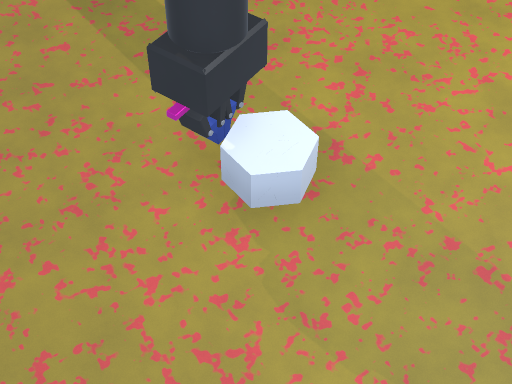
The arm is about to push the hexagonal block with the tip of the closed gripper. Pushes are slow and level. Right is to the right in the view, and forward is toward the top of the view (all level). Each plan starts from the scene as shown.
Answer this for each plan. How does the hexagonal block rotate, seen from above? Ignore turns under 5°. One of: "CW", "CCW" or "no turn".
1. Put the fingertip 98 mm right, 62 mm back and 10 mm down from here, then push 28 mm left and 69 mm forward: CCW
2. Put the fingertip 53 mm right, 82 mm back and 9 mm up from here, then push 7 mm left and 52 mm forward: no turn
